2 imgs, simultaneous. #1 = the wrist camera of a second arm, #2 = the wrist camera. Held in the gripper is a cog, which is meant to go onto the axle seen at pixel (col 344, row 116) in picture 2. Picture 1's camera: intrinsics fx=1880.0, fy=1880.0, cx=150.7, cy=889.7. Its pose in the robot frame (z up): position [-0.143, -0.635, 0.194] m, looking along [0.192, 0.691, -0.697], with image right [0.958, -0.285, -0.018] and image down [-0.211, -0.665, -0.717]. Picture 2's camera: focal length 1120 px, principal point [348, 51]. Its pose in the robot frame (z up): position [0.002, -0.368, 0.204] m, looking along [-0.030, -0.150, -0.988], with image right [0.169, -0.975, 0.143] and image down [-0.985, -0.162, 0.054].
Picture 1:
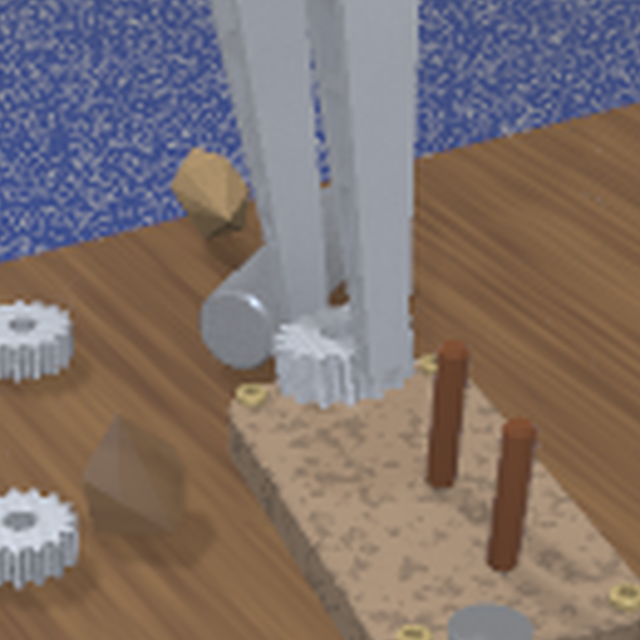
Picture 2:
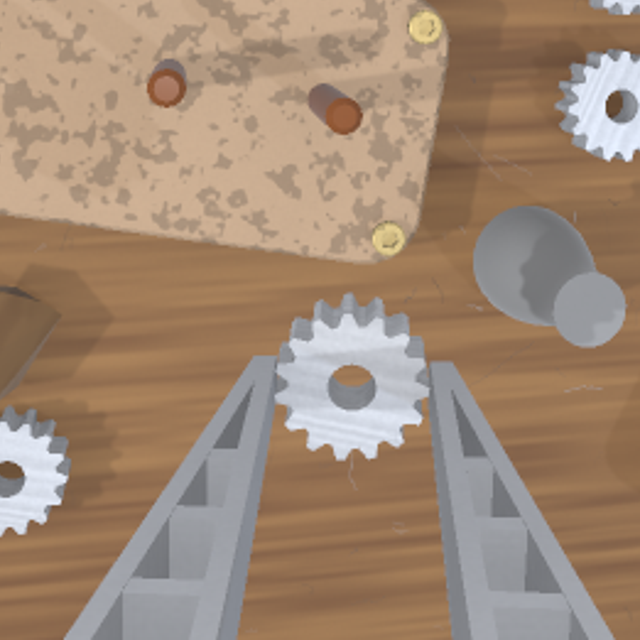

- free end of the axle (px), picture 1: [521, 423]
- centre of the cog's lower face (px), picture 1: [346, 377]
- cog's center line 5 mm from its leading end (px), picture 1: [343, 345]
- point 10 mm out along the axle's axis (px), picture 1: [528, 366]
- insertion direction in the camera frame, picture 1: [0.02, 0.72, 0.70]
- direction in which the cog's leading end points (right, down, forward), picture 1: [0.17, 0.78, 0.61]
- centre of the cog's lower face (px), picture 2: [352, 364]
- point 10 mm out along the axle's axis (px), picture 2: [354, 124]
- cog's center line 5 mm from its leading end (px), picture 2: [352, 380]
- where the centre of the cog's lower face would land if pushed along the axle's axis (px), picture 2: [337, 329]
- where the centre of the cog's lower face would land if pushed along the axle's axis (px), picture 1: [341, 470]
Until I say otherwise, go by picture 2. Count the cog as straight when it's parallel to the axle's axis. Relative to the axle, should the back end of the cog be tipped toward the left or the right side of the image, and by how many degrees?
Toward the right side, 9 degrees
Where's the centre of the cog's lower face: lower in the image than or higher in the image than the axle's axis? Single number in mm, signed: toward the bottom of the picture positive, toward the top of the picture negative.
32.5
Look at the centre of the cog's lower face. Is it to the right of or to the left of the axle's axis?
left
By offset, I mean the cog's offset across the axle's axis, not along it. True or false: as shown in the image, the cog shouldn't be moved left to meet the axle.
True
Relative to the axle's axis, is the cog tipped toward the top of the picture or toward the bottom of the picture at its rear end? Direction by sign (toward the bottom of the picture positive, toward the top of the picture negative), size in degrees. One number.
5
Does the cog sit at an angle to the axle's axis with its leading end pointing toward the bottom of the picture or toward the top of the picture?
up
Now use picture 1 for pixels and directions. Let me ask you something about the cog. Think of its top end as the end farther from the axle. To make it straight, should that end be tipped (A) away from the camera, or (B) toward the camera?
B
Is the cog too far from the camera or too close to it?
Too close to the camera, by 17.8 mm.
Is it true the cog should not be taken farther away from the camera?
No
